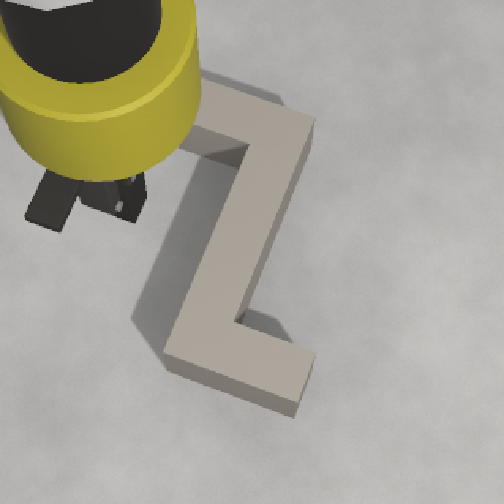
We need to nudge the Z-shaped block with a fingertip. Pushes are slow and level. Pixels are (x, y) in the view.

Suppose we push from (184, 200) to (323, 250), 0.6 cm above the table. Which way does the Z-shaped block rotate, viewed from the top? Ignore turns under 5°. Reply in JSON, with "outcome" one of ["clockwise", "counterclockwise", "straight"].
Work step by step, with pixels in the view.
In the view, it goes mostly right.
The center of mass is at (241, 243). Projected to the push's height, it's at (241, 251).
The push's line passes above the center of mass.
Pushing right, above the center of mass, turns it clockwise.
Answer: {"outcome": "clockwise"}
